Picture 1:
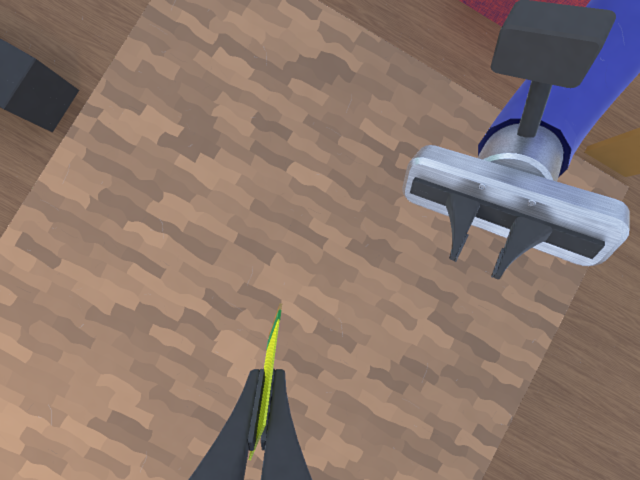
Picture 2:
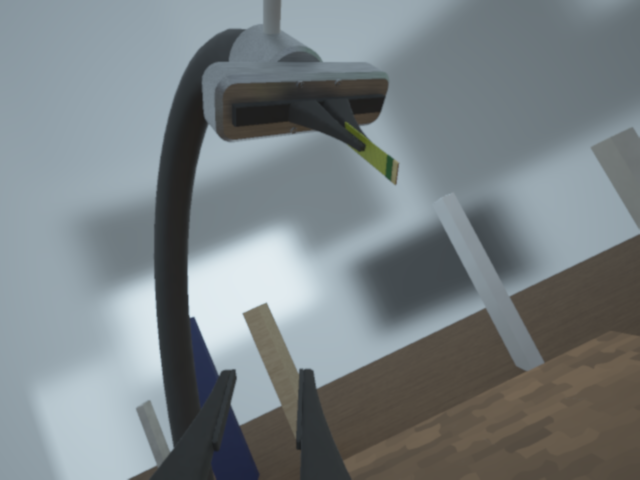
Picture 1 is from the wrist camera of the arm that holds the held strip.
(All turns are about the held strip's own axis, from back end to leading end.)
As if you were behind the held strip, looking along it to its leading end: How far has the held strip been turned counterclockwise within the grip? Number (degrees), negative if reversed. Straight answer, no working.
-19
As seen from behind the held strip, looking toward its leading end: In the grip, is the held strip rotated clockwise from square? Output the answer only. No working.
Yes
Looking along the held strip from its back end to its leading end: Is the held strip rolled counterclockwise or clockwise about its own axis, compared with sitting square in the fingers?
Clockwise
